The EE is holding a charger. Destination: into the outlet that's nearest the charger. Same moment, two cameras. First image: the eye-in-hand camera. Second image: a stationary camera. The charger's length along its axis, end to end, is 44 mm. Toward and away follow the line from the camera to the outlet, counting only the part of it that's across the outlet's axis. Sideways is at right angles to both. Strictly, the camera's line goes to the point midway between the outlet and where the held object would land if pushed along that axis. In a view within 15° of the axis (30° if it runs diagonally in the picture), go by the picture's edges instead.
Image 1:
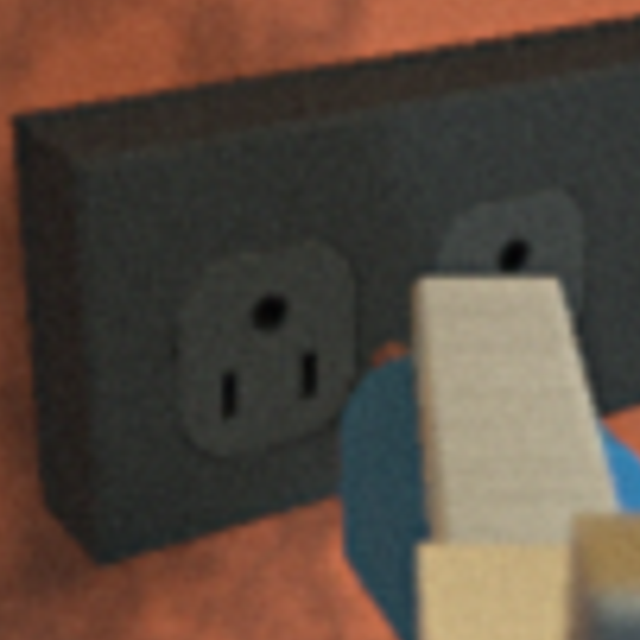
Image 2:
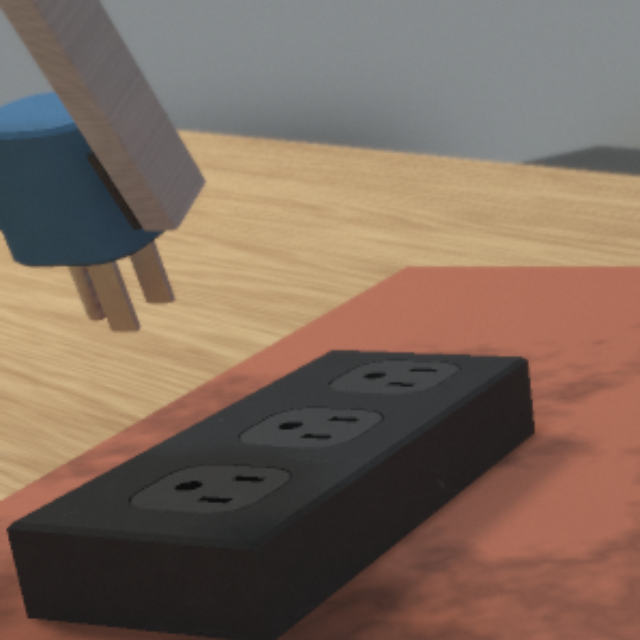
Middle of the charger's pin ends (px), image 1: (391, 406)
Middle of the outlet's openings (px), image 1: (269, 351)
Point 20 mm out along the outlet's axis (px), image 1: (343, 410)
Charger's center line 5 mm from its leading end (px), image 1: (406, 423)
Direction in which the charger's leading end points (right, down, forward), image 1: [-0.36, -0.41, 0.84]
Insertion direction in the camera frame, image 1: [-0.54, -0.40, 0.74]
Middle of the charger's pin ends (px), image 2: (123, 316)
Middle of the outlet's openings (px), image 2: (211, 487)
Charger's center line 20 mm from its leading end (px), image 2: (89, 225)
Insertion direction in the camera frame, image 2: [0.06, 0.92, 0.38]
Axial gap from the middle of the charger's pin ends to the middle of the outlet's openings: 3.86 cm
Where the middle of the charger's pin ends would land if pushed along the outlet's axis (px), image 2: (158, 492)
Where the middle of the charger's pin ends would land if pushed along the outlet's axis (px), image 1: (239, 289)
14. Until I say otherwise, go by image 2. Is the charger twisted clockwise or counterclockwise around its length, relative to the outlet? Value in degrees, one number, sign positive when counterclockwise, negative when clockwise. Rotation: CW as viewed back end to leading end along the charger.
0
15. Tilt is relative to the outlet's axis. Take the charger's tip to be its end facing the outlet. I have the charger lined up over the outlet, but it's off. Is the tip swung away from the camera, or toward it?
Away from the camera.
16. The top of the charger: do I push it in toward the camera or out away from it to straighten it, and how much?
Out away from the camera, 8 degrees
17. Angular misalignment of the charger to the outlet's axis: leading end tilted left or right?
Right
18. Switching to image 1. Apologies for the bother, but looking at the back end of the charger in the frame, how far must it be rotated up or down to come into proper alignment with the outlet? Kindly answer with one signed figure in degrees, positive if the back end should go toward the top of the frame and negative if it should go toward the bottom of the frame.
+7°
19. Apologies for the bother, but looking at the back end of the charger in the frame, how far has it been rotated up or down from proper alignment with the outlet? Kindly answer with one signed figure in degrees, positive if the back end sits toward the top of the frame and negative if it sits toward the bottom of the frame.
-7°
